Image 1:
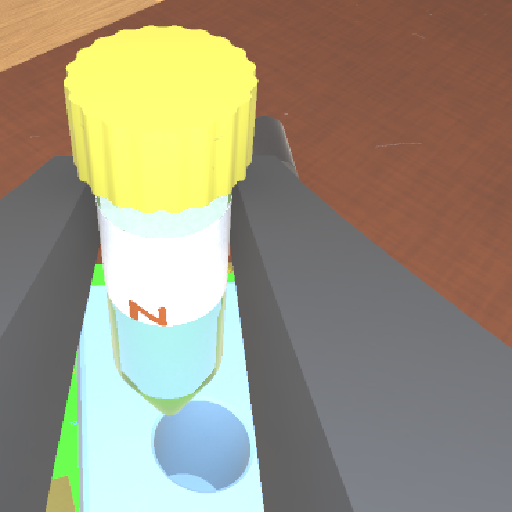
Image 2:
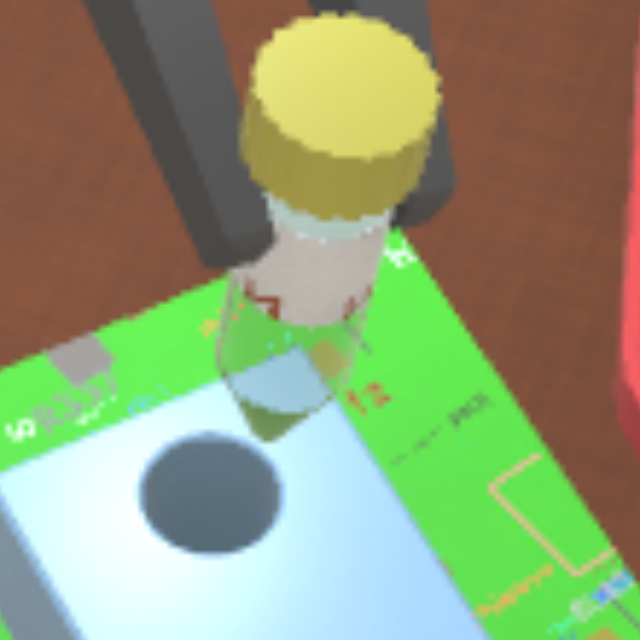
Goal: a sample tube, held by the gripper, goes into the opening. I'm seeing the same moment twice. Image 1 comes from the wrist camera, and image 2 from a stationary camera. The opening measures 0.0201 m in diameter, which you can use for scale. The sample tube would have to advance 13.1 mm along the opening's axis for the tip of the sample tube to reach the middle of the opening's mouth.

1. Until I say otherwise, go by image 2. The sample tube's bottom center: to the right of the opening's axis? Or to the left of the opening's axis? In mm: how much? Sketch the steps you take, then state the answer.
Bottom at [266, 428], opening at [211, 493]
Gap along the axis ≈ 13.1 mm
Pushed straight in, it lands at [263, 477]
Its miss has a component of 51.8 px to the right
Scale that way ≈ 6.87 px/mm
Offset = 51.8 / 6.87 = 7.5 mm
Final answer: Right, 7.5 mm
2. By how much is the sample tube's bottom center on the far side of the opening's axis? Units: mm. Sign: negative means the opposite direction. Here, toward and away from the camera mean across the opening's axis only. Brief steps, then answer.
Image 2: bottom at [266, 428], opening at [211, 493]
Image 1: bottom at [169, 404], opening at [202, 441]
Let g be the gap along the axis, d the offset away from image 2's camera, and s the offset to the right in image 2
s ≈ 7.5 mm
In image 2 it looks 9.6 mm out along the axis: 0.54 g + 0.84 d - 0.01 s = 9.6
In image 1 it looks 4.9 mm out along the axis: 0.5 g - 0.85 d + 0.14 s = 4.9
Solving: g = 13.0 mm, d = 3.1 mm
Final answer: 3.1
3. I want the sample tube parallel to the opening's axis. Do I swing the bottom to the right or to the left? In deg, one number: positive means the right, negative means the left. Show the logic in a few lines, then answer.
Bottom at [266, 428]
50 mm back along its center line: [317, 209]
If it were straight, that would be at [279, 220]
The difference has a component of 38.2 px to the right
At about 7.56 px/mm, that's 38.2 / 7.56 = 5.1 mm
Its tail end leans asin(5.1 / 50) = 6° that way, so its bottom points to the left
Final answer: 6
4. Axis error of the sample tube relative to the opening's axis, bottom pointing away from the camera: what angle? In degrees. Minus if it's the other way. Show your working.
Bottom at [266, 428]
50 mm back along its center line: [317, 209]
If it were straight, that would be at [279, 220]
The difference has a component of 14.0 px further from the camera
At about 6.08 px/mm, that's 14.0 / 6.08 = 2.3 mm
Its tail end leans asin(2.3 / 50) = 3° that way, so its bottom points nearer to the camera
Final answer: -3
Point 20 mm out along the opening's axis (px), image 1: [216, 387]
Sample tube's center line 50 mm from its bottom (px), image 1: [164, 219]
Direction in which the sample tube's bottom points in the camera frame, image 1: [0.00, 0.75, 0.66]
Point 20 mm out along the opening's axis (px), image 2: [214, 417]
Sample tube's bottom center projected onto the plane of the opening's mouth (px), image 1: [163, 439]
